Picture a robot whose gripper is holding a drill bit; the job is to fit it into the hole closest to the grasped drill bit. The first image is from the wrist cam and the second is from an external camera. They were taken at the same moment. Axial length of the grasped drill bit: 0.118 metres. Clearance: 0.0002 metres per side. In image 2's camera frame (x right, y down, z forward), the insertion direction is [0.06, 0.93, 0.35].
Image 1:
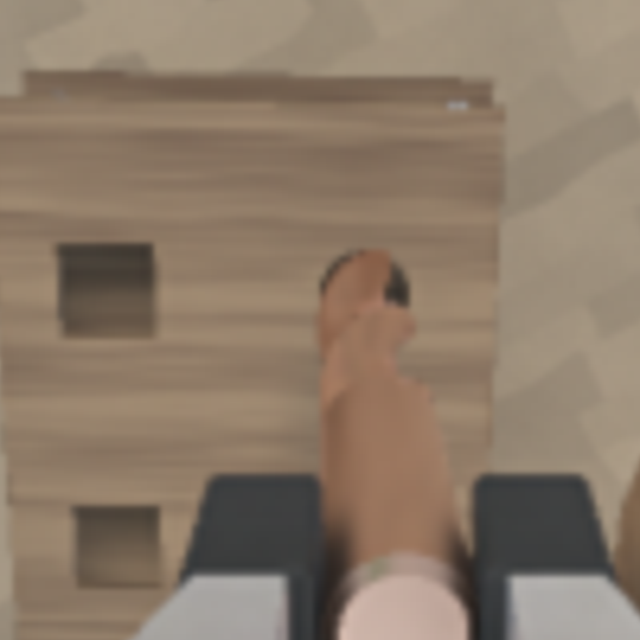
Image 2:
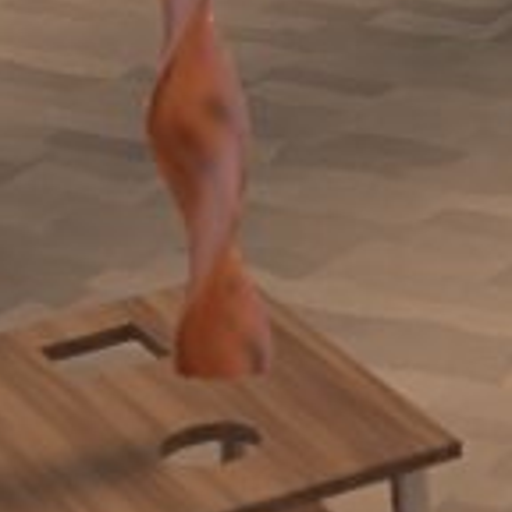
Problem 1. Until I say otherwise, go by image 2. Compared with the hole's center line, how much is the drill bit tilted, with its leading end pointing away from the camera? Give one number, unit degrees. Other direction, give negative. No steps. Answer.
2.5

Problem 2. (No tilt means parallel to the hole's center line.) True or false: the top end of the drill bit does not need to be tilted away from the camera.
False

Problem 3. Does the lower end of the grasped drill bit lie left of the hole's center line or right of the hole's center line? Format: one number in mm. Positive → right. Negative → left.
3.0

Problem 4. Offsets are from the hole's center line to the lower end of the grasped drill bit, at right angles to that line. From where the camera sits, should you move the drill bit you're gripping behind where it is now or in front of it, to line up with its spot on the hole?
In front

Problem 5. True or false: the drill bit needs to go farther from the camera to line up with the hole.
False
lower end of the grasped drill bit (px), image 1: (362, 288)
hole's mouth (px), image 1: (365, 296)
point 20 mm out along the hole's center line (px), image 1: (362, 331)
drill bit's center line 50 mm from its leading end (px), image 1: (374, 392)
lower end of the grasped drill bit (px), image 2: (224, 368)
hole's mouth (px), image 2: (210, 444)
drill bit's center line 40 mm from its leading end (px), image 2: (193, 83)
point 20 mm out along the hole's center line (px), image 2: (192, 303)
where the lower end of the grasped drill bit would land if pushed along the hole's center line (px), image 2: (233, 436)
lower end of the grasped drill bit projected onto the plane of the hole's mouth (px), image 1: (363, 273)
